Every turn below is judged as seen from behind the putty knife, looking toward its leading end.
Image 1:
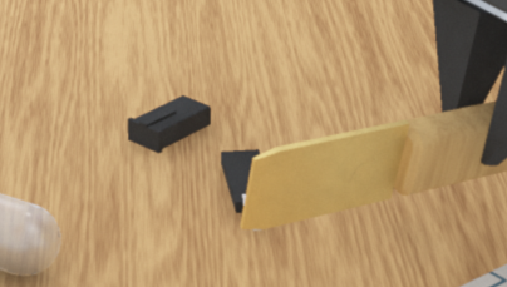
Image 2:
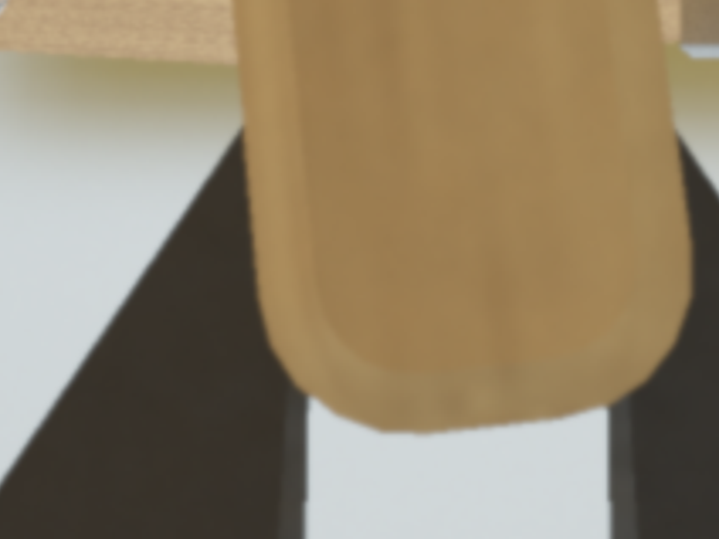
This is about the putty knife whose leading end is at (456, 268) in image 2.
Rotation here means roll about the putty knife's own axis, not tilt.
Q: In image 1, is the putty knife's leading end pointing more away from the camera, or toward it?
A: Toward
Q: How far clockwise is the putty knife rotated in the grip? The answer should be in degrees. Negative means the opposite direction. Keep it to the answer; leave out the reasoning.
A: -6
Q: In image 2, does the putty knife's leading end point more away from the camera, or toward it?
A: Away
